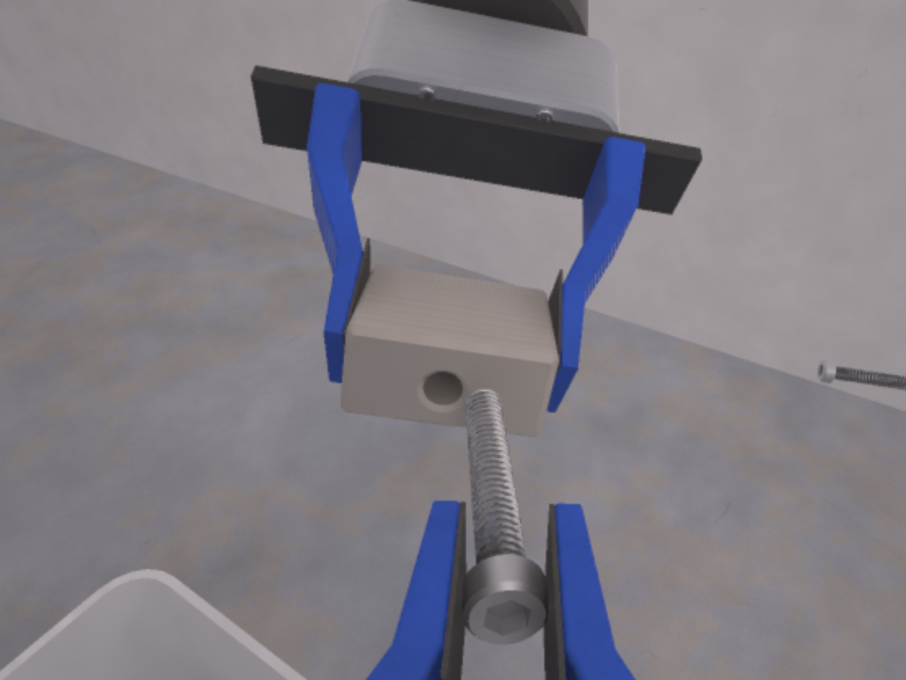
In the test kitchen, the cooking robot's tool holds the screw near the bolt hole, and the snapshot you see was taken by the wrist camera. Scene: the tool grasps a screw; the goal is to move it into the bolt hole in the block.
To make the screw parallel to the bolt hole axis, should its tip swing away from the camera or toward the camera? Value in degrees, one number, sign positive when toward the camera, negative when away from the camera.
1.0

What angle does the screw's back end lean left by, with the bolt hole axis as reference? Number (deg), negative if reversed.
-4.0
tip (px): (483, 403)
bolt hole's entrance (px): (442, 391)
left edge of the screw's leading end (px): (465, 402)
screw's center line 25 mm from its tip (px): (492, 480)
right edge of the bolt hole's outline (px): (462, 392)
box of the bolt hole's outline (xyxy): [422, 374, 462, 408]
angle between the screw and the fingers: 6.5°
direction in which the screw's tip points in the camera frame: [-0.10, -0.43, 0.90]
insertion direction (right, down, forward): [-0.03, -0.44, 0.90]

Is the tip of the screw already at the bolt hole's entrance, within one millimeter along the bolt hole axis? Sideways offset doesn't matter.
no
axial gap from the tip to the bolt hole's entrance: 0.4 cm
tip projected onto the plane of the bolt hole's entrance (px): (483, 392)
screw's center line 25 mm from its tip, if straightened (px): (482, 481)
